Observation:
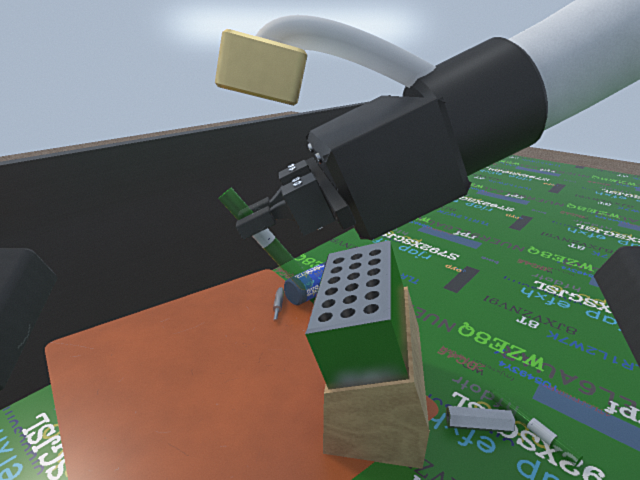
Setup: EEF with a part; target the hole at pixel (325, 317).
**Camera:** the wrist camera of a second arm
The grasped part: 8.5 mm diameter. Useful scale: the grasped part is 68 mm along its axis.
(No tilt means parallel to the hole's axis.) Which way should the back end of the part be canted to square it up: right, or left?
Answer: It should be canted right.
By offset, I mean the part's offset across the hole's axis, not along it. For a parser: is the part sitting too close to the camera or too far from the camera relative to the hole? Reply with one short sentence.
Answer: It is too close to the camera.
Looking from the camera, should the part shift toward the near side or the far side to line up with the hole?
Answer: Far side
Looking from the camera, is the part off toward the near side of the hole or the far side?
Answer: Near side
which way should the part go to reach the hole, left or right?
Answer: right
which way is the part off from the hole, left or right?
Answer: left
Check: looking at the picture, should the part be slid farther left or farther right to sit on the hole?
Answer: Farther right
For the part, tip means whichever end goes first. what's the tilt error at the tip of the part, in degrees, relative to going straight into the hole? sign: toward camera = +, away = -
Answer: +7°
